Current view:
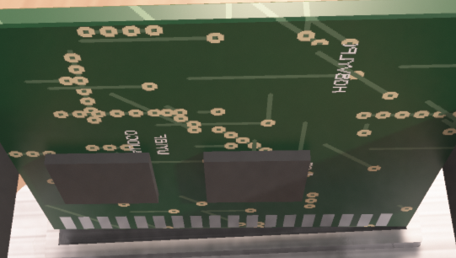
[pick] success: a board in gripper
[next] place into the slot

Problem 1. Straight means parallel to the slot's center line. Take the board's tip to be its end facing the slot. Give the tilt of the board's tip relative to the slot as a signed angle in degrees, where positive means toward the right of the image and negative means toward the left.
-2.7°
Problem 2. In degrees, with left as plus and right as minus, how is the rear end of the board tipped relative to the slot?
-2.7°
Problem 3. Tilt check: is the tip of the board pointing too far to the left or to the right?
left
